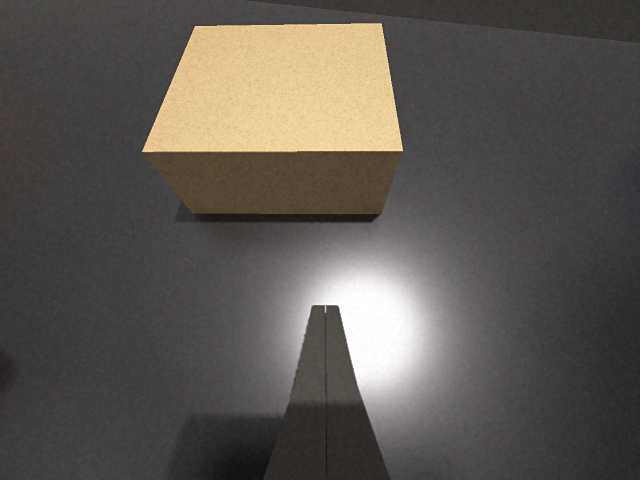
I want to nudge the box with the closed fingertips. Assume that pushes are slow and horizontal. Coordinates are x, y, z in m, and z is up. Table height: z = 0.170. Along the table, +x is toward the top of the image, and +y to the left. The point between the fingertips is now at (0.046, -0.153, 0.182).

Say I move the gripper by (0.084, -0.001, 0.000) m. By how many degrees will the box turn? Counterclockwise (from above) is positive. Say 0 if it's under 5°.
10
